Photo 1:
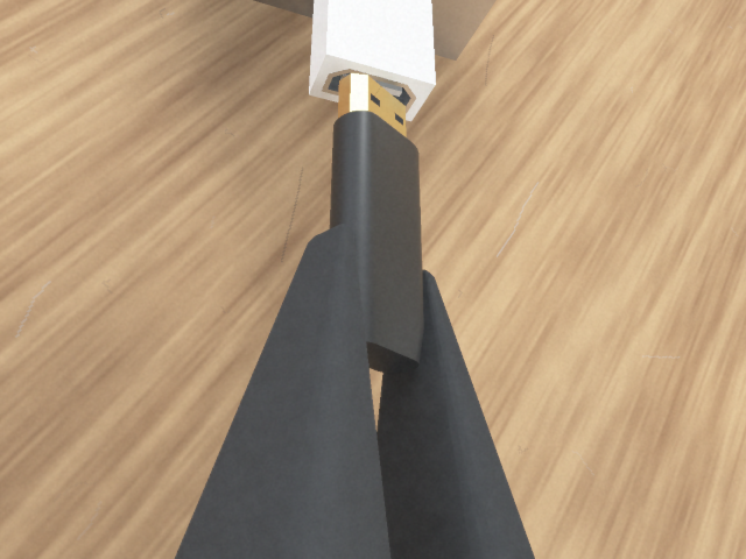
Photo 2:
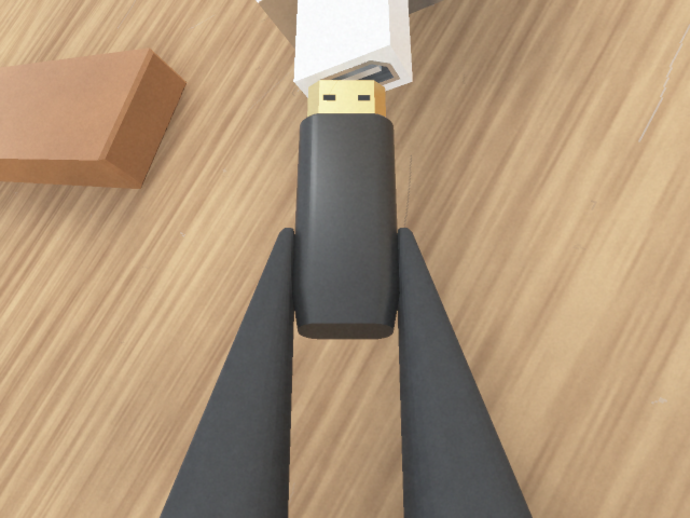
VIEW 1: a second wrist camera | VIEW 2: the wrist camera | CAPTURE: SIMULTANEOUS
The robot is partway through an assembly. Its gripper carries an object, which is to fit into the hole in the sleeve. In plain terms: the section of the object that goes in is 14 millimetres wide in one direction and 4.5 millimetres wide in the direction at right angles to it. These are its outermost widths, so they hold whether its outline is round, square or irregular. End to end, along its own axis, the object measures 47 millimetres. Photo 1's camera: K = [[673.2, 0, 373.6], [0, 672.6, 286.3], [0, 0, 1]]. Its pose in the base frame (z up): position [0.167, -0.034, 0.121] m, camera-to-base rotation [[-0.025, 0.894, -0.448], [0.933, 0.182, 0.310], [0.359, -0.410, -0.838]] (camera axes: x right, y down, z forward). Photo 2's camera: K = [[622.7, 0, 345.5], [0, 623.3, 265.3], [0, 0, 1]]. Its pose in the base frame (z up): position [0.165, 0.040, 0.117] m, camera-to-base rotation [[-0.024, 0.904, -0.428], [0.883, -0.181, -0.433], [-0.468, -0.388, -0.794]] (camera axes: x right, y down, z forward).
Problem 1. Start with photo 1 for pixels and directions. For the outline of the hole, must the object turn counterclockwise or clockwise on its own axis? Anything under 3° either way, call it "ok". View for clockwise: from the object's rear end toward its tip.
Counterclockwise
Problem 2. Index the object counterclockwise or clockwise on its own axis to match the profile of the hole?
Counterclockwise
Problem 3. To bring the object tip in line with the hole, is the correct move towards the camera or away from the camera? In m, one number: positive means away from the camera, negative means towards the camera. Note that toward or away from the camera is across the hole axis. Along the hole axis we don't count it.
0.0025
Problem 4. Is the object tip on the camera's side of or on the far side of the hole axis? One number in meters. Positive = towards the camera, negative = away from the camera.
0.0025
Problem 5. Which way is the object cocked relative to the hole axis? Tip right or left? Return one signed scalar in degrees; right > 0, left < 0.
0
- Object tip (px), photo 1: (377, 96)
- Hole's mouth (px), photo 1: (371, 89)
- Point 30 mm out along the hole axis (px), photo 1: (371, 237)
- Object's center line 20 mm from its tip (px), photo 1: (376, 194)
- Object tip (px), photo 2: (346, 87)
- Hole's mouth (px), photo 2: (353, 81)
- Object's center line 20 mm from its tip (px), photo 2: (346, 179)
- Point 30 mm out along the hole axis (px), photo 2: (353, 218)
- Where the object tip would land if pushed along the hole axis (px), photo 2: (346, 72)
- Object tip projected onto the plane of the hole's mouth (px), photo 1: (377, 79)
